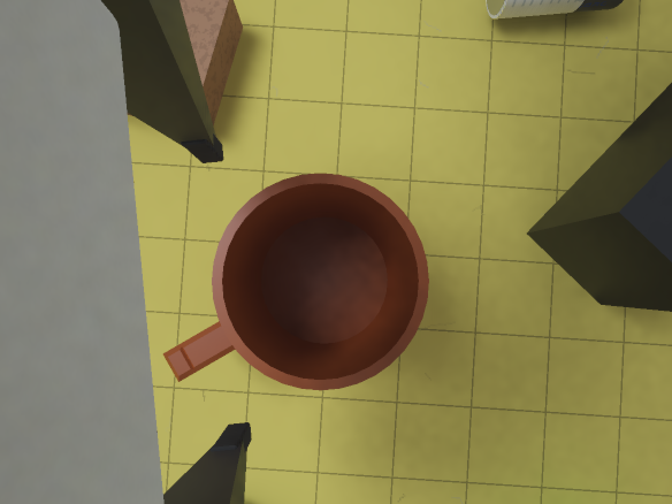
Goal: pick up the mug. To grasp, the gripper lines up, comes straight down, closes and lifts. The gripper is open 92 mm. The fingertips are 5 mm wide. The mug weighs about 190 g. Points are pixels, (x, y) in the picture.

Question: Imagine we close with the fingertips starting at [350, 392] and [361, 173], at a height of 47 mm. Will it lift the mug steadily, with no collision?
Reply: Yes
